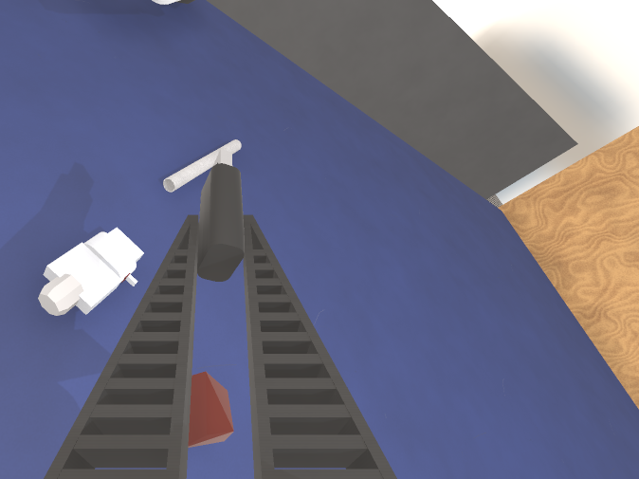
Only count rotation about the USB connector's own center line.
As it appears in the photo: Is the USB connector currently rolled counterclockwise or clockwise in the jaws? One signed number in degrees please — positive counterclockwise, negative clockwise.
-21
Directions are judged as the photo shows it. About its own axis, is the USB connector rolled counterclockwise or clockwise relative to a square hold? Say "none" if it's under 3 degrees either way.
clockwise
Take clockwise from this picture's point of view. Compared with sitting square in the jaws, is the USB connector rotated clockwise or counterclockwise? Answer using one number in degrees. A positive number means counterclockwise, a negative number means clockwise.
-21
